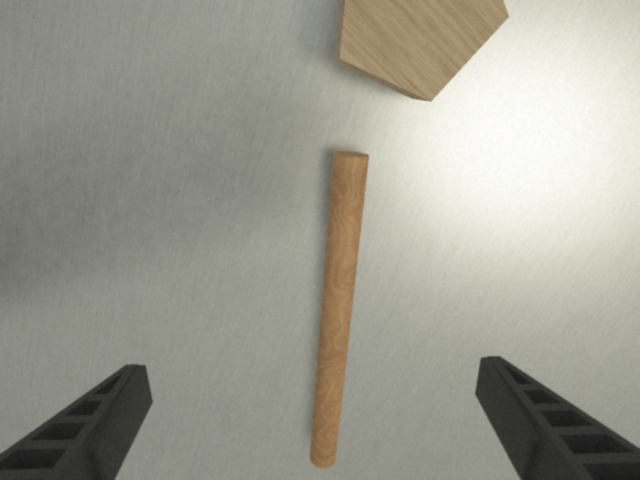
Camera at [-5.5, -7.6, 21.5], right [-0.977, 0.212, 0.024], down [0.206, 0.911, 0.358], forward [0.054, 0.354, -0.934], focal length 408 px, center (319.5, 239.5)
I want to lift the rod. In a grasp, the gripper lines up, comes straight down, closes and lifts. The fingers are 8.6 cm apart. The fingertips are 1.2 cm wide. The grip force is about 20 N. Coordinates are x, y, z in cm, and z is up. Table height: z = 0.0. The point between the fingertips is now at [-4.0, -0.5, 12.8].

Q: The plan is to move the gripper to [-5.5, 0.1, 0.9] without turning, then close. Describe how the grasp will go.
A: It's held firmly, and lifts cleanly.

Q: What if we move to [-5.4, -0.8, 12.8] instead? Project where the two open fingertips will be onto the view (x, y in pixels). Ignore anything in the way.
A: [196, 362] and [528, 355]

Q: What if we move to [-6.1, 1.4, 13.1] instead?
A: [245, 432] and [563, 423]

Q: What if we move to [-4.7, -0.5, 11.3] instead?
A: [190, 343] and [479, 337]

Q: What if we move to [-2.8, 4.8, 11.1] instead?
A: [189, 473] and [435, 466]

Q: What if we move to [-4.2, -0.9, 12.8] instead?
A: [149, 368] and [481, 360]

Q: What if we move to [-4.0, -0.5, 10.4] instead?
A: [177, 331] and [448, 325]

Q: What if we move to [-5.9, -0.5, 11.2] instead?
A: [232, 334] and [521, 328]

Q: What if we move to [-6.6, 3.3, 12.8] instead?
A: [280, 469] and [573, 460]
